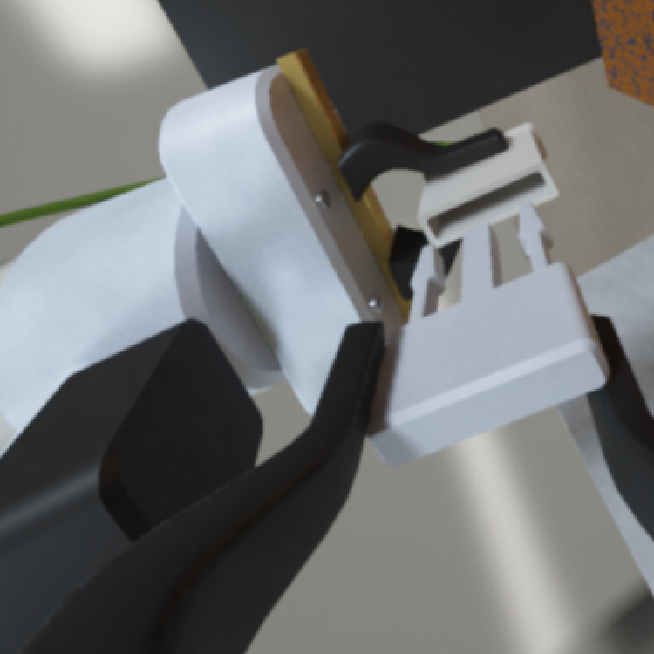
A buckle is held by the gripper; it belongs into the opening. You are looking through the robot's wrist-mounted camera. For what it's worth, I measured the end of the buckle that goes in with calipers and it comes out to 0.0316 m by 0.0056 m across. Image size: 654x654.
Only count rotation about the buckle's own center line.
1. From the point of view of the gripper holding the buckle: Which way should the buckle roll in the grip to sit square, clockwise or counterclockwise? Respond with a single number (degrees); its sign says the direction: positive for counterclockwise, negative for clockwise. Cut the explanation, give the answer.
-23.9

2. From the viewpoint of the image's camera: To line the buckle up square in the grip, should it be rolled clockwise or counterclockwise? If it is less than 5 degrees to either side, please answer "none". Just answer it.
clockwise

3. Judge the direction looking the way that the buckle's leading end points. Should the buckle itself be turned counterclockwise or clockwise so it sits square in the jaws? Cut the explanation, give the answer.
clockwise
